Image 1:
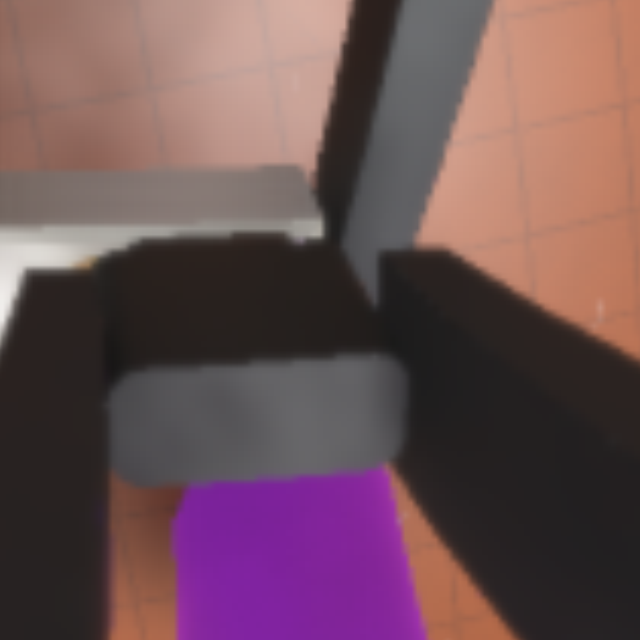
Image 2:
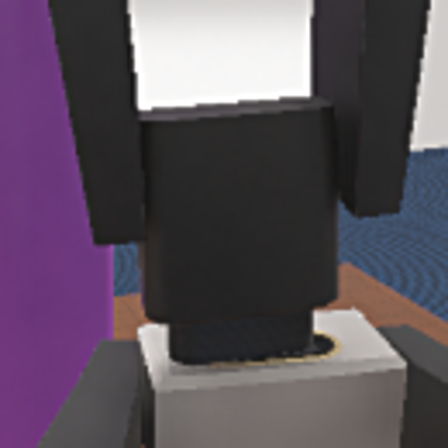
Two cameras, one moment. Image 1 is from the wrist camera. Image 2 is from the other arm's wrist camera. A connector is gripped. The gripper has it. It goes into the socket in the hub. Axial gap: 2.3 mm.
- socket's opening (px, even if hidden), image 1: (163, 300)
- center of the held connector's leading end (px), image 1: (209, 269)
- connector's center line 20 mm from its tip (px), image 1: (238, 356)
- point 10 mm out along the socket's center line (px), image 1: (168, 341)
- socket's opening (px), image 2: (265, 347)
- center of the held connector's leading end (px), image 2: (241, 348)
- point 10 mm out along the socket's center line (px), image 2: (267, 281)
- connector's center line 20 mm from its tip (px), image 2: (236, 203)
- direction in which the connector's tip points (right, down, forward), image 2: [0.07, 0.98, 0.17]
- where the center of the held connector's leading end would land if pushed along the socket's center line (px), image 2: (240, 363)
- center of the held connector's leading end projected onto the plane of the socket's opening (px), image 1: (208, 260)
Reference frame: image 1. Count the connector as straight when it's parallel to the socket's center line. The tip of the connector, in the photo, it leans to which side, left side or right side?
left
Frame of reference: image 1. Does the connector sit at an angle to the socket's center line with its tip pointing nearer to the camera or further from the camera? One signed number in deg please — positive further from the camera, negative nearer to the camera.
-1
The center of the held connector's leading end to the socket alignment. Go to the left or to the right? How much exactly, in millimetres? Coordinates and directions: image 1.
5.1 mm left
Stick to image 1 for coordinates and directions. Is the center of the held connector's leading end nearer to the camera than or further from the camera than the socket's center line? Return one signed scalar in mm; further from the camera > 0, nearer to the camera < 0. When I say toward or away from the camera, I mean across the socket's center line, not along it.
-3.7
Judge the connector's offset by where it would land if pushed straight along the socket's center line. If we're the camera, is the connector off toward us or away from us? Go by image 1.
toward us
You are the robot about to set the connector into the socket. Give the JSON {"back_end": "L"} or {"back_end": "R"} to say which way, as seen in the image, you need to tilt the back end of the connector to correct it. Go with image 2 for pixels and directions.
{"back_end": "R"}
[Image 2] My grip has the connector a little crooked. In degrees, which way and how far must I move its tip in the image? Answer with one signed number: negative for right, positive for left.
3°
